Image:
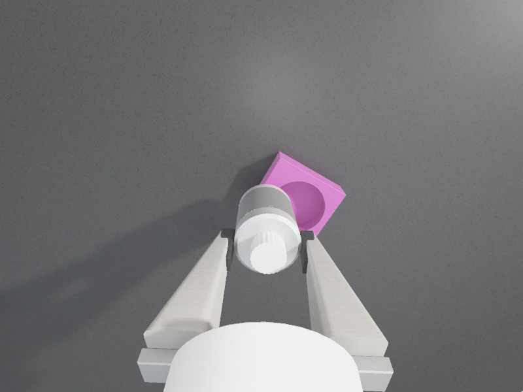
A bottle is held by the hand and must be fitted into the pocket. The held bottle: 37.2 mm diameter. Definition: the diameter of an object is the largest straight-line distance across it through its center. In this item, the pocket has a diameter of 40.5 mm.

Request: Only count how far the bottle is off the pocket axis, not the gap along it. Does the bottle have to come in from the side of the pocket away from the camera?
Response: No
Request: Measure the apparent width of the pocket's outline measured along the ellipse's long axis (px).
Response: 55
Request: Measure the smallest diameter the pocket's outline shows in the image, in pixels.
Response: 50
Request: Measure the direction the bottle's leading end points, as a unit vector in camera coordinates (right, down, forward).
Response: [-0.02, -0.34, 0.94]
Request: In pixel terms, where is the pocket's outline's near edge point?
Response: [295, 181]
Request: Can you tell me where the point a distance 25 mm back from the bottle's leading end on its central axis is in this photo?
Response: [266, 223]
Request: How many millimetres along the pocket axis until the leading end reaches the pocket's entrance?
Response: 8 mm
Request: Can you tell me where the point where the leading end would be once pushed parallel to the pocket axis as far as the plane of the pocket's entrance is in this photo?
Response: [265, 203]
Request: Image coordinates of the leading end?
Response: [265, 208]
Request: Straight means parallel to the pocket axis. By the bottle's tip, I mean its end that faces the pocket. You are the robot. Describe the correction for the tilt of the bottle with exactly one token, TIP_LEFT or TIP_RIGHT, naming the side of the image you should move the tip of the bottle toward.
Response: TIP_RIGHT
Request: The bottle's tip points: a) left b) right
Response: a
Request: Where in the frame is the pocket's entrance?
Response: [297, 207]
